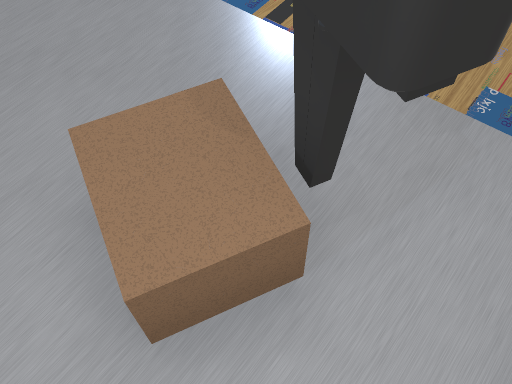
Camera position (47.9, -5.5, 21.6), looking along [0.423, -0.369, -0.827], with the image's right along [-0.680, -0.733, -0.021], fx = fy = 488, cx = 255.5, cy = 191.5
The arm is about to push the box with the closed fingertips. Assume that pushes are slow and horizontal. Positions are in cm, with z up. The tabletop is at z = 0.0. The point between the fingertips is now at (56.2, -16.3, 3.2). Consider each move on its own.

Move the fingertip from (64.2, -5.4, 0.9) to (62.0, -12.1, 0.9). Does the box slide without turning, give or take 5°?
No

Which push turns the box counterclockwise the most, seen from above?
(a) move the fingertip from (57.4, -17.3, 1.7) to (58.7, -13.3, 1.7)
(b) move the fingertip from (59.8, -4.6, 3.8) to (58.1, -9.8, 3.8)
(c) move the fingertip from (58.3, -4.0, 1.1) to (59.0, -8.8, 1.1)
(b)

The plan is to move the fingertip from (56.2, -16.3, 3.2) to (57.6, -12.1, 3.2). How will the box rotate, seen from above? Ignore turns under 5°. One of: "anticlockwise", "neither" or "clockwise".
clockwise

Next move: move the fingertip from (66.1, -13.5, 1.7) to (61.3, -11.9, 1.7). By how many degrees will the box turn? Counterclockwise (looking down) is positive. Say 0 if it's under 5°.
0

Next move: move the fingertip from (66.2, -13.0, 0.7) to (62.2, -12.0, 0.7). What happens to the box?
It slides along with almost no turn.

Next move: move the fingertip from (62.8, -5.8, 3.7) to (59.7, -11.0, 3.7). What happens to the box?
It slides along with almost no turn.

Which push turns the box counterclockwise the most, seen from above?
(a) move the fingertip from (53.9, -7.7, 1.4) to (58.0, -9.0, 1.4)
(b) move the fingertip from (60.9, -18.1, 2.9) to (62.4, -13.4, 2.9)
(b)

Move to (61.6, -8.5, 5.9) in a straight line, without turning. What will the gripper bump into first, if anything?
The box
